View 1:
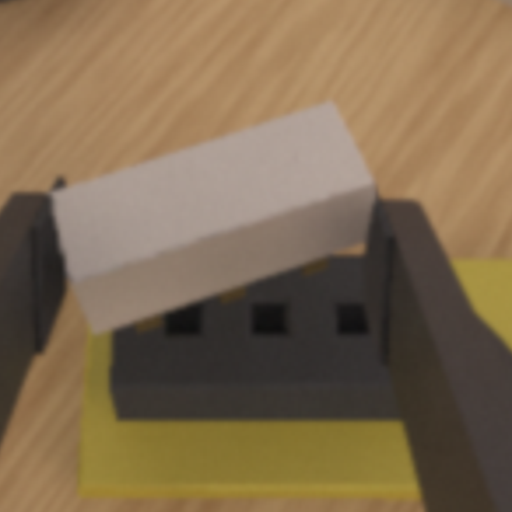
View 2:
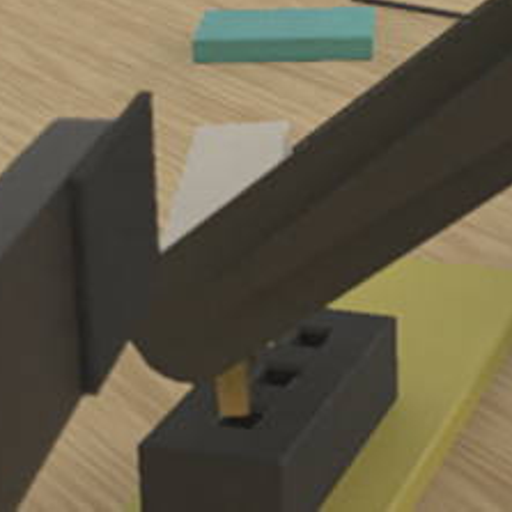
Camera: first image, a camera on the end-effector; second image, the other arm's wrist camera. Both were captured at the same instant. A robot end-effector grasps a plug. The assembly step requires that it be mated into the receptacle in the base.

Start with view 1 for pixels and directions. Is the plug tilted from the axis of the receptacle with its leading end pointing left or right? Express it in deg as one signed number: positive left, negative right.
-5.8

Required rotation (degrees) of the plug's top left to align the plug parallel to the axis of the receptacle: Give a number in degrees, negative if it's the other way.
-5.8

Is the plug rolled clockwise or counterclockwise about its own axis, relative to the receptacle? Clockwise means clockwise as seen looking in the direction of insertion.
counterclockwise

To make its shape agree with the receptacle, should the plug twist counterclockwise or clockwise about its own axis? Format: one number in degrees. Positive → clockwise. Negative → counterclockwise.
17.5

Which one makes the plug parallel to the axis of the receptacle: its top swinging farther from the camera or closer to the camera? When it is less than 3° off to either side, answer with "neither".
neither

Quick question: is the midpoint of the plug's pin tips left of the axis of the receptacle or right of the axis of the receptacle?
left

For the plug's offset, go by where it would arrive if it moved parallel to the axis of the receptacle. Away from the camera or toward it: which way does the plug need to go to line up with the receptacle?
toward

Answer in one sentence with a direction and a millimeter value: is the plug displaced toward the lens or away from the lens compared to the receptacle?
It is displaced 1.6 mm away from the lens.

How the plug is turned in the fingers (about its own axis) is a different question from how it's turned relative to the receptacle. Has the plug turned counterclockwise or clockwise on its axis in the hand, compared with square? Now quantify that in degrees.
counterclockwise, 19.5°
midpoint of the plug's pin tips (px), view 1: x=229, y=289
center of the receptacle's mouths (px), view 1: x=268, y=317
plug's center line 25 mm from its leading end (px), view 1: x=208, y=193
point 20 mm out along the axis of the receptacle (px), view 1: x=272, y=249
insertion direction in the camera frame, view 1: [0.04, 0.62, 0.78]
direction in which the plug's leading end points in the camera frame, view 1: [0.14, 0.63, 0.76]
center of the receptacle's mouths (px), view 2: x=276, y=374
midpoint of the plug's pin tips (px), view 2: x=245, y=357
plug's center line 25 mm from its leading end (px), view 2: x=228, y=191
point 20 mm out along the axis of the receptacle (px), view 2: x=271, y=239
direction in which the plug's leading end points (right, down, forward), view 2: [0.05, 0.95, 0.30]
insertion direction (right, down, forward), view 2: [0.01, 0.98, 0.21]
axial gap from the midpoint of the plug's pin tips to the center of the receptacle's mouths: 4.9 mm
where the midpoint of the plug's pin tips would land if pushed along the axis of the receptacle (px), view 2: x=247, y=390
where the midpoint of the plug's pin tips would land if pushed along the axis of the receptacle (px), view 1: x=229, y=304
